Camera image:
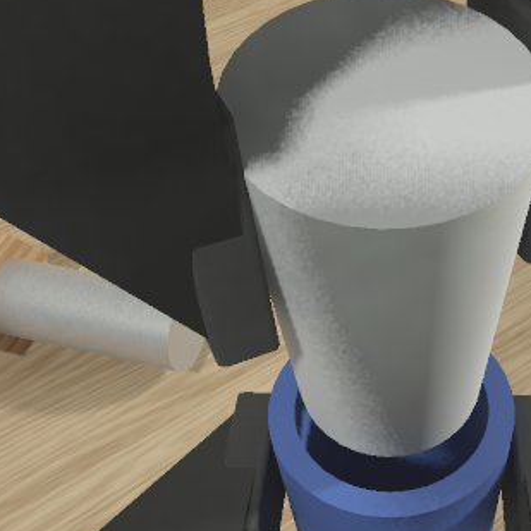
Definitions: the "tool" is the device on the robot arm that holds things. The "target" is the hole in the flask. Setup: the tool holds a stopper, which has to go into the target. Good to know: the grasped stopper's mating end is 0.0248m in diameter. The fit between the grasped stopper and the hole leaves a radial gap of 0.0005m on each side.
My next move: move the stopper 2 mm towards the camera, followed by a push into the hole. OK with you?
Not yet. Swing the stopper's tail end 7° away from the camera, pivoting on its leading end. Then make that move, and guide it straight in.

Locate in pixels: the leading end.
(390, 373)

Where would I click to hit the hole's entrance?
(392, 405)

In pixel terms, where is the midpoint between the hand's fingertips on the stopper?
(378, 260)

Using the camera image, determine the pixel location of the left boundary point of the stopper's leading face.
(299, 376)

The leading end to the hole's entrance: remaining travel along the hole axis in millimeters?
4 mm

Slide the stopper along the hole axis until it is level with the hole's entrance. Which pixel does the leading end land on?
(391, 393)

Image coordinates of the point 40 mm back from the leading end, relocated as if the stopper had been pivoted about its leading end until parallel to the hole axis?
(380, 95)

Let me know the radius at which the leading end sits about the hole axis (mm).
2 mm

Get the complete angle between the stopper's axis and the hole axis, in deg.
7°
